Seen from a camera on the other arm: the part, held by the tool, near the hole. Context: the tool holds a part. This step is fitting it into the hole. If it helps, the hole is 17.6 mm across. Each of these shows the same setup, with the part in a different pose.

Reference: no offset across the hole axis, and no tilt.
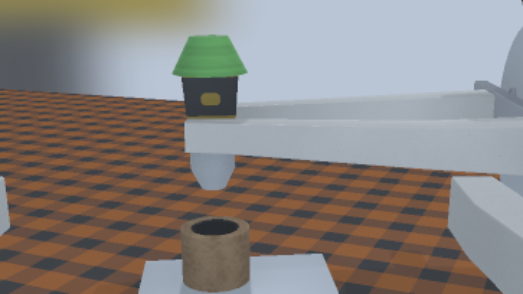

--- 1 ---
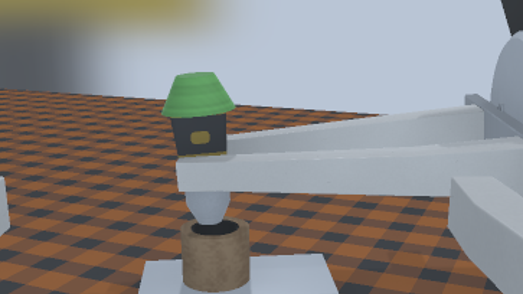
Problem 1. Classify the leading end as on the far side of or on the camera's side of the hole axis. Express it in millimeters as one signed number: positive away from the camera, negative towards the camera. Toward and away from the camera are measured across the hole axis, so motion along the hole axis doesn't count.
-0.6
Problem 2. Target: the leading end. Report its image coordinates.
(210, 221)
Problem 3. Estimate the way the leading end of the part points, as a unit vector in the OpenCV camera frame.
[0.07, 0.96, 0.26]

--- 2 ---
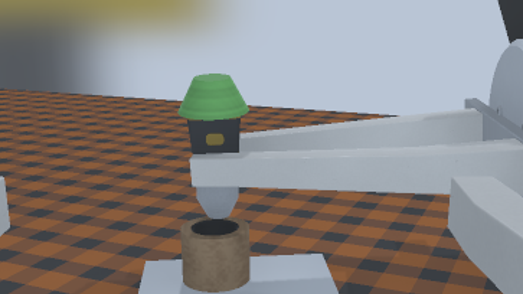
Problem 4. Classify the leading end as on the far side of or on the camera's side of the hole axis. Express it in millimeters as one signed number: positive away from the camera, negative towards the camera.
13.7
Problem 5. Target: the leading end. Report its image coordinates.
(218, 214)
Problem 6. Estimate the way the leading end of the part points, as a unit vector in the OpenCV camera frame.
[0.02, 0.94, 0.33]

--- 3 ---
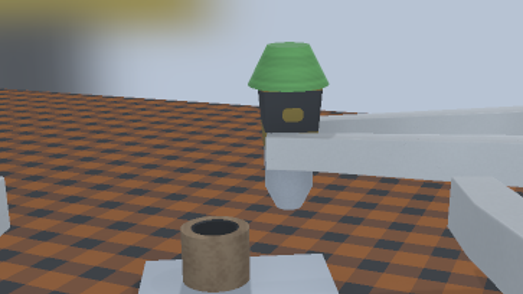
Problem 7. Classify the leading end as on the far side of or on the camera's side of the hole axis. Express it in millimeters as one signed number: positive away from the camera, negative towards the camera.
-20.0
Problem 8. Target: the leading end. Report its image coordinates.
(288, 205)
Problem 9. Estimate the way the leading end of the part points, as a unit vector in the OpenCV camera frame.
[0.01, 0.95, 0.31]

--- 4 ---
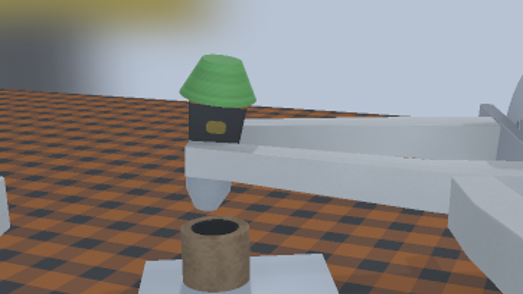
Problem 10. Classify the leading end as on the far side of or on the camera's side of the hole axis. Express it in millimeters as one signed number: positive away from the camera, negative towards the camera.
-3.7
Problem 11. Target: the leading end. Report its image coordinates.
(206, 205)
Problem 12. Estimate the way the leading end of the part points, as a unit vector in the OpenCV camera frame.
[-0.14, 0.92, 0.37]

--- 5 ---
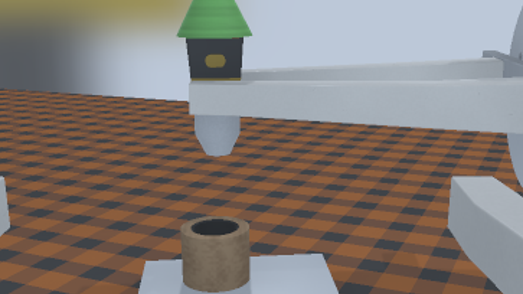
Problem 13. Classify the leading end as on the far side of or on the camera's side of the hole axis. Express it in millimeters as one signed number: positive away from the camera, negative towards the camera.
-0.2
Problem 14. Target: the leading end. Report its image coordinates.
(218, 153)
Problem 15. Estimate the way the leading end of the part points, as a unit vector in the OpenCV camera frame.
[0.01, 0.96, 0.26]

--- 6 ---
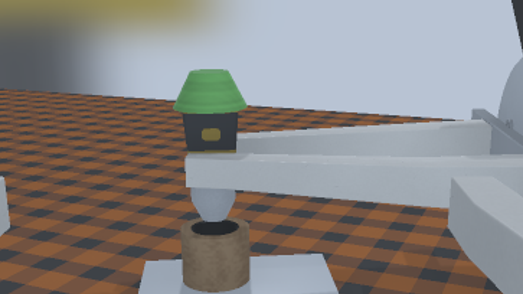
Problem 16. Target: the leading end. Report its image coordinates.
(214, 218)
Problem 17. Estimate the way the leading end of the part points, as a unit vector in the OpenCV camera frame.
[0.01, 0.96, 0.27]
